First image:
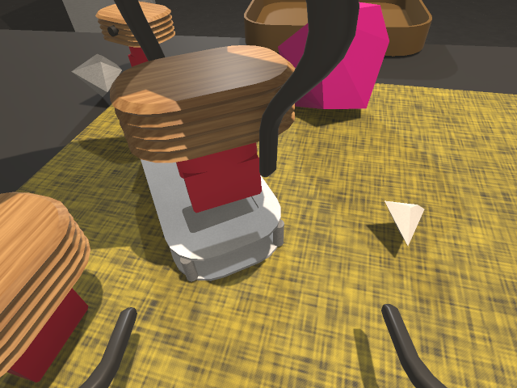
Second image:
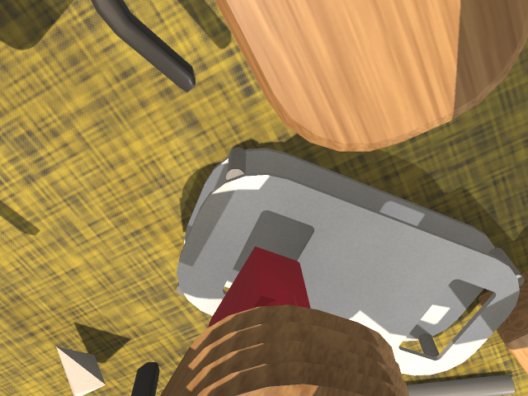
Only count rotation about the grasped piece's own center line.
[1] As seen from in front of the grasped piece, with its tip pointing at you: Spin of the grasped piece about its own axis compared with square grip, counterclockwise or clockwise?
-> Counterclockwise
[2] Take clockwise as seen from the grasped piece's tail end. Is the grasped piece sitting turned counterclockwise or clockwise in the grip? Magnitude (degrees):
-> 28° clockwise
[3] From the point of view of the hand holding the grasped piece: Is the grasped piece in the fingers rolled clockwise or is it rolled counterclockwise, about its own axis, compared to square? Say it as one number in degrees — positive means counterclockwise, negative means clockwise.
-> -28
